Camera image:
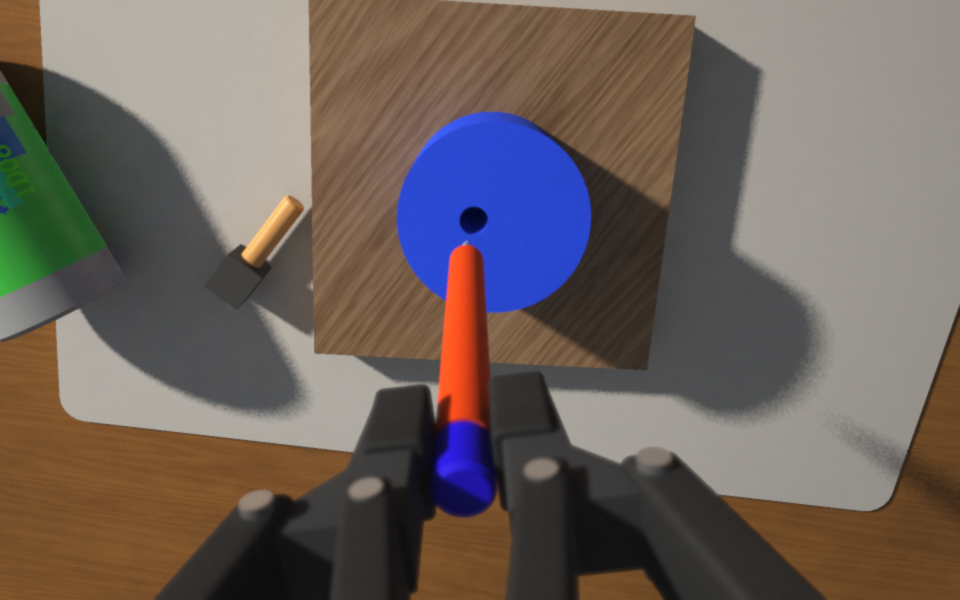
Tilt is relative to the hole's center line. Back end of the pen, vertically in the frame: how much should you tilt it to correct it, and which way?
2.0°, up

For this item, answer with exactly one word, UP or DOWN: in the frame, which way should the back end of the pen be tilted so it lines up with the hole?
UP

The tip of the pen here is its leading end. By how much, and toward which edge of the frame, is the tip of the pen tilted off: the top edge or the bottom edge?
2.0° toward the top edge

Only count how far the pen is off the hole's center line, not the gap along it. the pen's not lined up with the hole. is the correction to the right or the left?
to the right

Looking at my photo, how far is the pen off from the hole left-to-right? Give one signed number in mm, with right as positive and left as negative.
-2 mm

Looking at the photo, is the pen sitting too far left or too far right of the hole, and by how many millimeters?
Too far left, 2 mm
